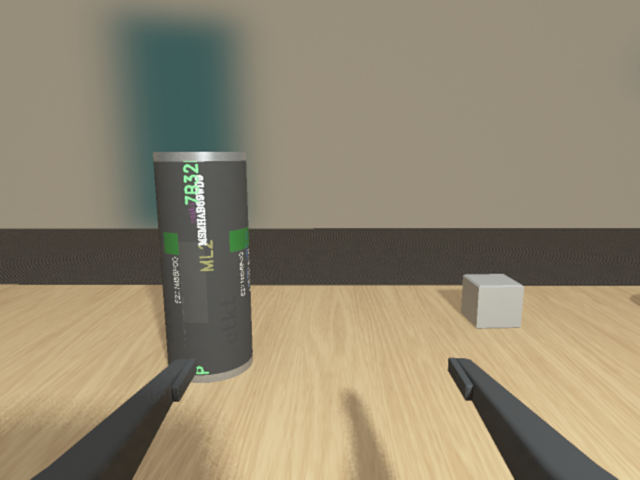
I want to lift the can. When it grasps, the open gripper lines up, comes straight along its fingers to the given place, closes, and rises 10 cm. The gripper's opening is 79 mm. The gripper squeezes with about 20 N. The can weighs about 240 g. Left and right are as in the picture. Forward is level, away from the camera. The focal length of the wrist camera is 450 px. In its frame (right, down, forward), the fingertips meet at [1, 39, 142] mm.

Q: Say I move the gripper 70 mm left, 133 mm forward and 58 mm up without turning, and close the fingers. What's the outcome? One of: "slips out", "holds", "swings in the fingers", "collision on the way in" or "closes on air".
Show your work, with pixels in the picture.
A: Open fingertips: [132, 169] and [268, 168]
Their height above the table: 125 mm
Way in: clear.
The fingers overlap it by 20 mm from their tips.
Width at the pads: 50 mm
Once gripped, the pads press on it about 15° from head-on.
Weight: about 240 g
Center of mass: [206, 262]
The pads can hold that.
Answer: holds
